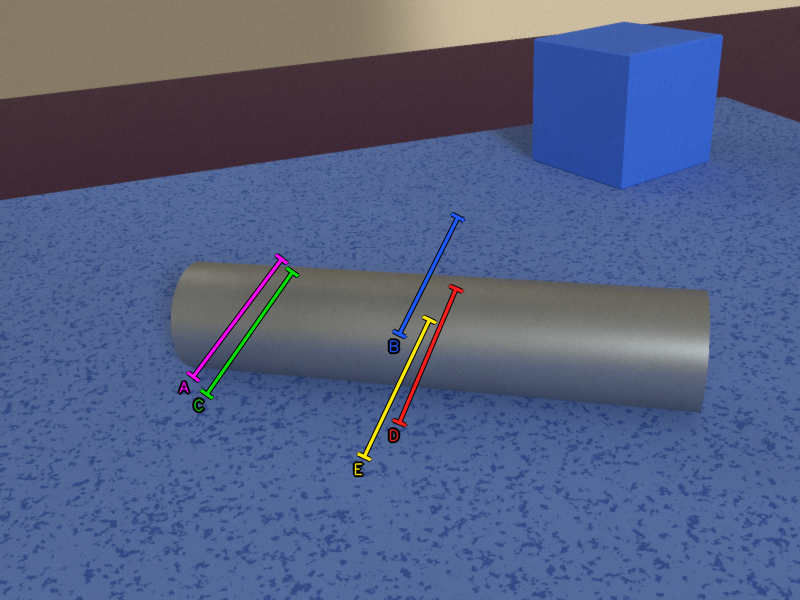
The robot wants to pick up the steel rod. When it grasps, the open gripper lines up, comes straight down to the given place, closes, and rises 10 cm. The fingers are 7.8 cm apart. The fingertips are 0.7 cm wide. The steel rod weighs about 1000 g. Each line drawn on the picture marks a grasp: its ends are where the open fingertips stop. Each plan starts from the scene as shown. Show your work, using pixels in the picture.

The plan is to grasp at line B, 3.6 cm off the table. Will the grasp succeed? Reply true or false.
Open fingertips: (399, 334) and (457, 217)
Way in: clear.
Between the pads: nothing. They close 0.3 cm short of it.
Answer: false

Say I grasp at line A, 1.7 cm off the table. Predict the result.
Open fingertips: (193, 376) and (281, 259)
Way in: clear.
The fingers overlap it by 1.6 cm from their tips.
Width at the pads: 3.3 cm
Once gripped, the pads press on it about 5° from head-on.
Weight: about 1000 g
Center of mass: (431, 331), 6.1 cm horizontally from the middle of where it's gripped
That's more twist than the pads can resist.
Answer: It swings in the fingers, since they grip too far from its center of mass.
